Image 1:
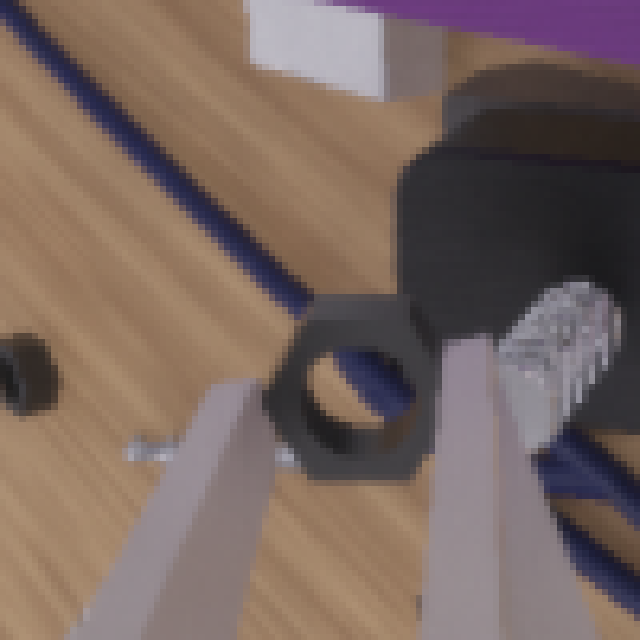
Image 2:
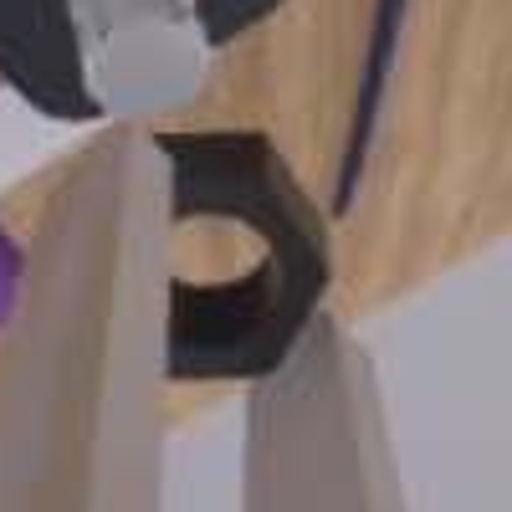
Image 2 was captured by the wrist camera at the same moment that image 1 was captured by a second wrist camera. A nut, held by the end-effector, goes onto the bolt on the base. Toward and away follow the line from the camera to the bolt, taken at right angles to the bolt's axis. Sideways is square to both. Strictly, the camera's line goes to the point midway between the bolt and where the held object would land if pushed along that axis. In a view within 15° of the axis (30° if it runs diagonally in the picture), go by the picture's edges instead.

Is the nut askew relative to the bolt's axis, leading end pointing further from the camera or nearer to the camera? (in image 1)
further
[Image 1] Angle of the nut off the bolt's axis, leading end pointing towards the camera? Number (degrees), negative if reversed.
-15
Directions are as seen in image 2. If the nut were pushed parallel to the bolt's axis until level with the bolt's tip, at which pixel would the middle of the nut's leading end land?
(201, 196)
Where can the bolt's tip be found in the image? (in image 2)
(149, 71)
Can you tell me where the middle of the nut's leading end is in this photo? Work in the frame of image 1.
(364, 373)
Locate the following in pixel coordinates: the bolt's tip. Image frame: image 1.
(508, 411)
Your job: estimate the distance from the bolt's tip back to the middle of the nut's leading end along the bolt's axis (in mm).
3.1
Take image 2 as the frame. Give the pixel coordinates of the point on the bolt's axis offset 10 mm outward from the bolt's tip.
(174, 159)
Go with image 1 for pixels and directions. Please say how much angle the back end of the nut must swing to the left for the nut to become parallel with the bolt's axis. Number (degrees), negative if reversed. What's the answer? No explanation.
12
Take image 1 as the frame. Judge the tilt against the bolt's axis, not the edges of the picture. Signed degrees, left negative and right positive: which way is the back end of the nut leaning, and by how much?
+12°
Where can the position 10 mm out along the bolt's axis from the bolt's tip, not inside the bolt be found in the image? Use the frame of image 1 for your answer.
(474, 453)
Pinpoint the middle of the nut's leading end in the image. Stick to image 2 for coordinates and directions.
(209, 223)
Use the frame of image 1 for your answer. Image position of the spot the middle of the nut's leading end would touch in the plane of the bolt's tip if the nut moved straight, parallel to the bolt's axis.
(376, 362)
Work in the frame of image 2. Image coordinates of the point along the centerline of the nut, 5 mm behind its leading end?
(208, 257)
